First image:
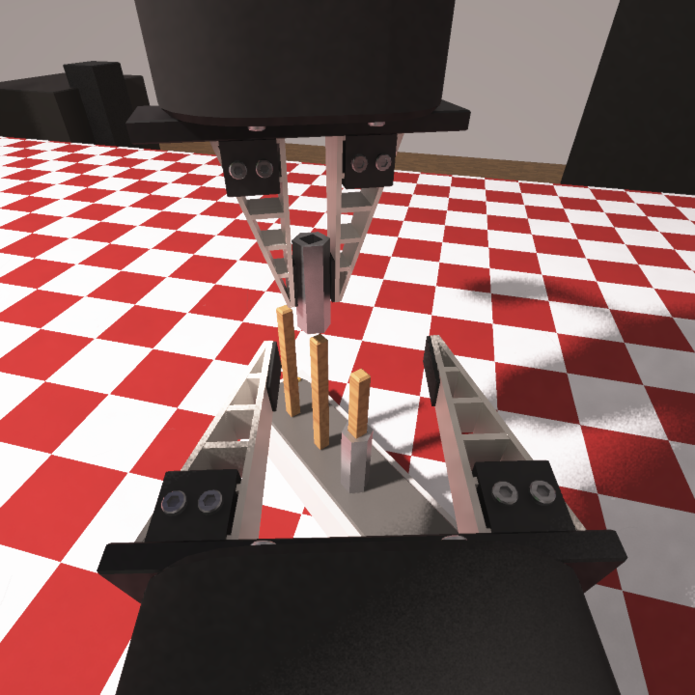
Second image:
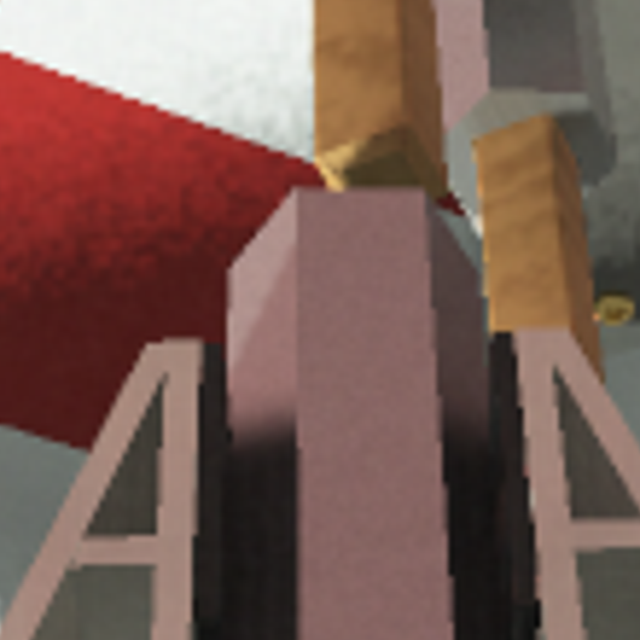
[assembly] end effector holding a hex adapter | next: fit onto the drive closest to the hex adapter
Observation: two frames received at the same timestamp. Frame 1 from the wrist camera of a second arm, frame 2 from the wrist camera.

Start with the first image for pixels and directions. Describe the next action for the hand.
Turn the hex adapter 3° clockwise, as seen from its back end. Shift the hex adapter 1.8 mm right. Then slide it straight on.
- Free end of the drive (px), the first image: (318, 337)
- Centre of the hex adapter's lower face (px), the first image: (314, 325)
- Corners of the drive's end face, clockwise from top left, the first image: (310, 336), (320, 332), (326, 338), (317, 342)
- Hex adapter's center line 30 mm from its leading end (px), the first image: (311, 262)
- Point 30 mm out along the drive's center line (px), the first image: (316, 278)
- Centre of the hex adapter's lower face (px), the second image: (354, 267)
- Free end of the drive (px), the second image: (382, 187)
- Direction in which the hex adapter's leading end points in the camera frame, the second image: [-0.01, -0.72, 0.70]
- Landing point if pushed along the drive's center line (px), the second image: (351, 189)
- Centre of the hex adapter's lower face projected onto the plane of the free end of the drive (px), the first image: (314, 338)
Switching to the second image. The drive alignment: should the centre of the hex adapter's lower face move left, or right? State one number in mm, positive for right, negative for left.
1.8
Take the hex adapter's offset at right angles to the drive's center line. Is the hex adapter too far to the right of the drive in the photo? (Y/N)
N
